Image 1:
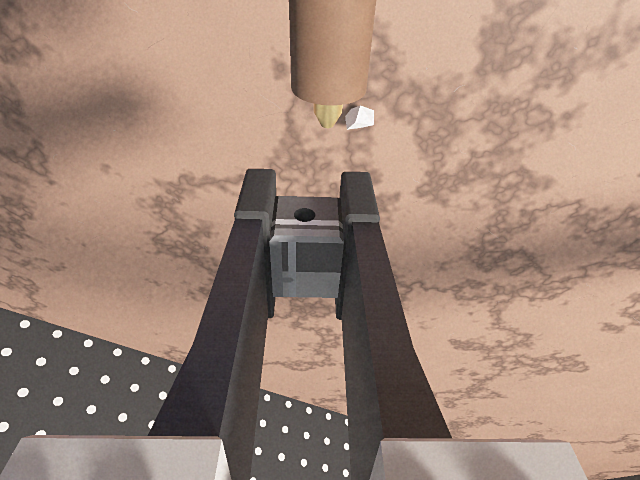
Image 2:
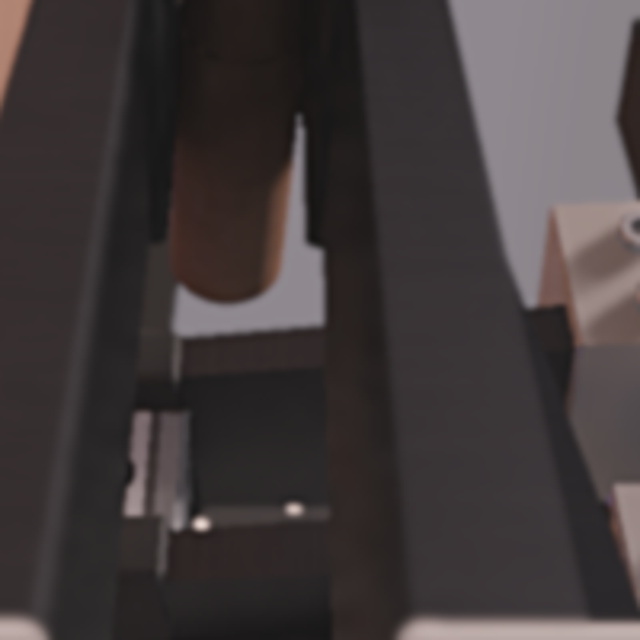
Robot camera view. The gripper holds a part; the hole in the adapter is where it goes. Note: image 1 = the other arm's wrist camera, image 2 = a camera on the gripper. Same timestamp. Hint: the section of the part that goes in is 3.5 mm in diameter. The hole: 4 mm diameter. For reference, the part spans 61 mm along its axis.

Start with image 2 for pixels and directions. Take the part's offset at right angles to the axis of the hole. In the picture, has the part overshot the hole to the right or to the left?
It has overshot to the right.

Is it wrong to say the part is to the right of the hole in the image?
No

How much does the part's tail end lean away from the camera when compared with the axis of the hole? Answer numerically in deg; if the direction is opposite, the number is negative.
-1

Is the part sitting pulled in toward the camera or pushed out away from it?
Pushed out away from the camera, 1.9 mm.

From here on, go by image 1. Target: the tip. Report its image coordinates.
x=327, y=125

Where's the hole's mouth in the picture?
x=304, y=214

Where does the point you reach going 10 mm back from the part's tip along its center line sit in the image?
x=330, y=41

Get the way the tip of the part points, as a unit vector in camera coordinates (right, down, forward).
[-0.02, 0.70, 0.71]

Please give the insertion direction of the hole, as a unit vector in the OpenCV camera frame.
[-0.04, 0.72, 0.69]

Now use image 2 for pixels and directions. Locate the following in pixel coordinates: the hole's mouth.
x=114, y=473

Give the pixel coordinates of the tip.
x=224, y=295

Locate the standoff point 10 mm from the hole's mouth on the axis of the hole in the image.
x=110, y=411

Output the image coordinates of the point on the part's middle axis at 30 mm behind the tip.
x=243, y=23

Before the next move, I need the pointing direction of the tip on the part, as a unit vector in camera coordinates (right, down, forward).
[-0.09, 0.76, 0.65]

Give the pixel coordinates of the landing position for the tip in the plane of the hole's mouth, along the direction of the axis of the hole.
x=220, y=447

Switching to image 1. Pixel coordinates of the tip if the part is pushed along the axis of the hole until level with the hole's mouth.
x=319, y=252
